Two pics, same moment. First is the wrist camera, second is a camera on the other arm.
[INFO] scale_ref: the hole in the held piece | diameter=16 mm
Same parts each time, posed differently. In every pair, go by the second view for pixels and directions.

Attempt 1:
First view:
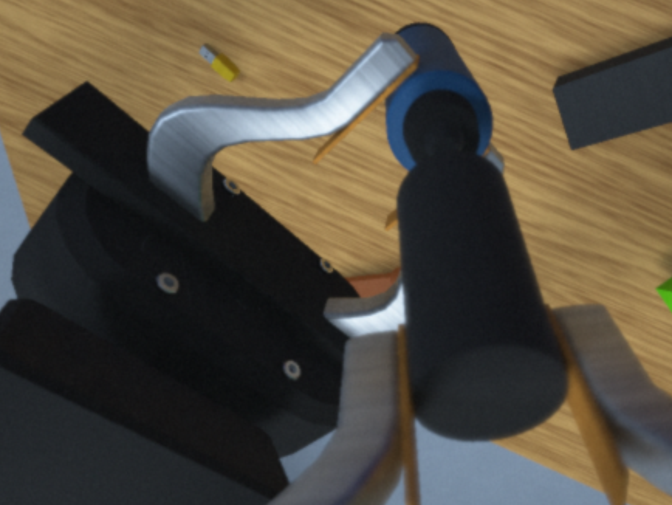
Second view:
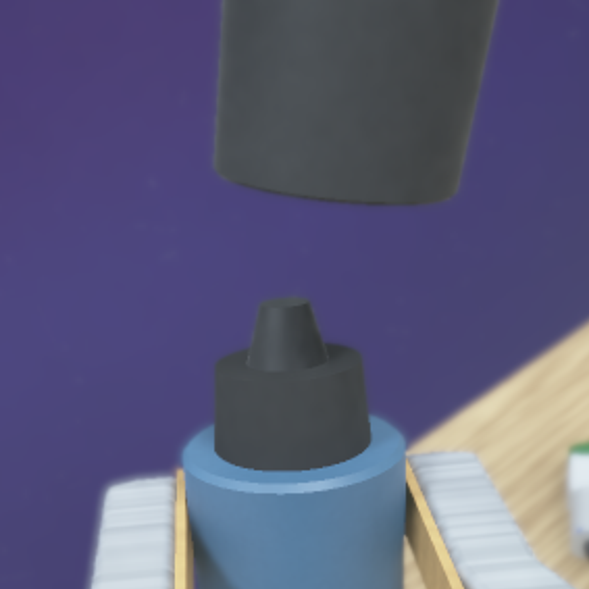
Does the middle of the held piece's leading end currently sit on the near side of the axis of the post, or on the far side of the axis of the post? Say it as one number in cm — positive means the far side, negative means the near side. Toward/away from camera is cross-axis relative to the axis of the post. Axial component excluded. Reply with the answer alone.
-0.31
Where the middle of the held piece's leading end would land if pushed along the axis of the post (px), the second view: (337, 305)

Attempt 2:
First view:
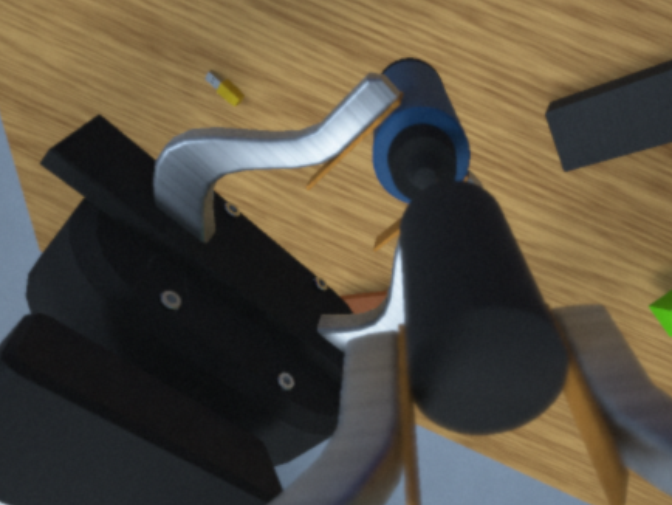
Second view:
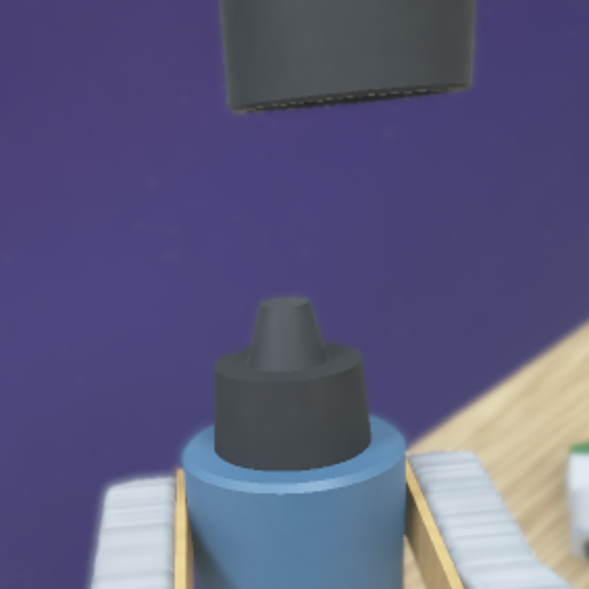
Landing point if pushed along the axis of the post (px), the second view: (350, 296)

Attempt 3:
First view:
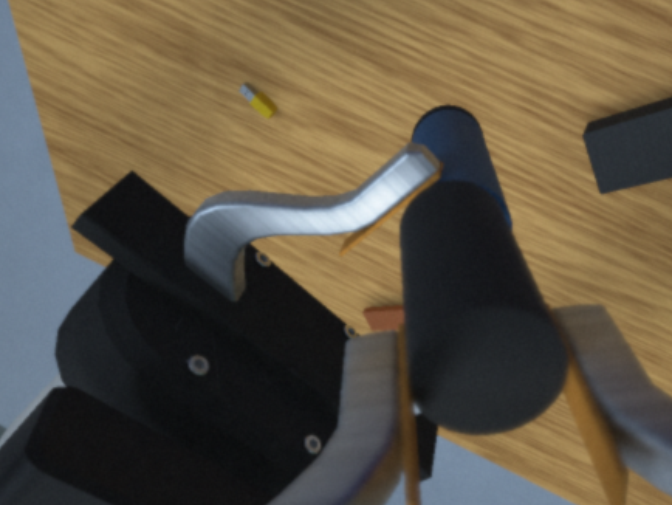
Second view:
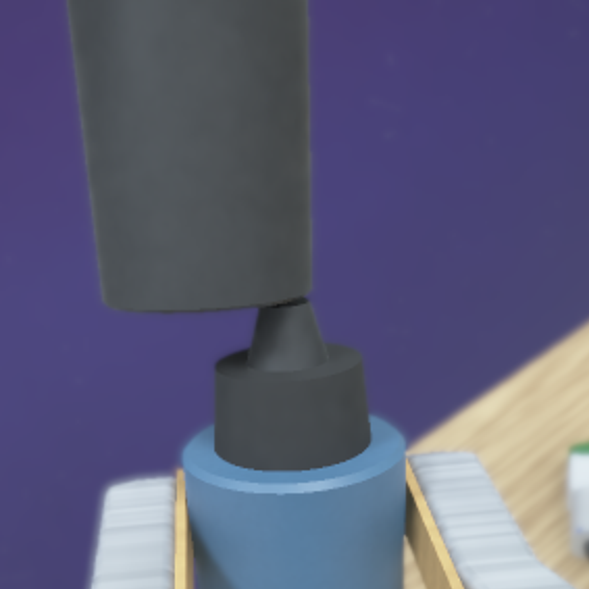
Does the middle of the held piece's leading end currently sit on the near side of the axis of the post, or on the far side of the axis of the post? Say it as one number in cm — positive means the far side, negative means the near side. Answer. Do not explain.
+0.22
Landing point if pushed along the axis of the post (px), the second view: (208, 303)

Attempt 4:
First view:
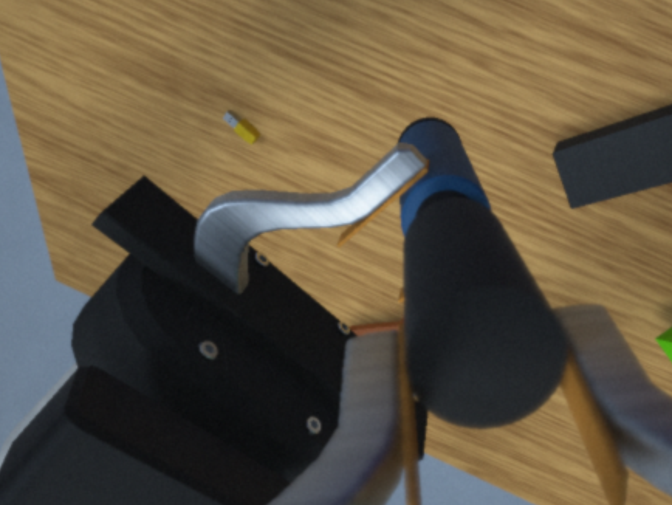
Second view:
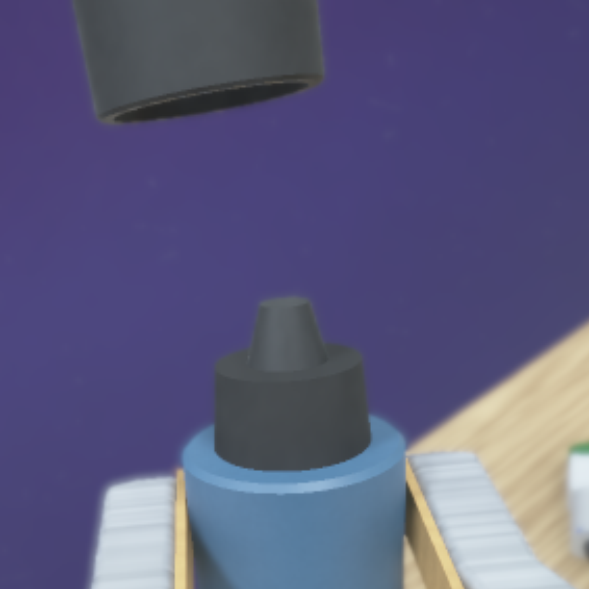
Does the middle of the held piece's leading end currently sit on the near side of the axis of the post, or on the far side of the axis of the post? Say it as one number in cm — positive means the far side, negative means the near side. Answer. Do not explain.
+0.26
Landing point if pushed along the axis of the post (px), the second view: (227, 301)
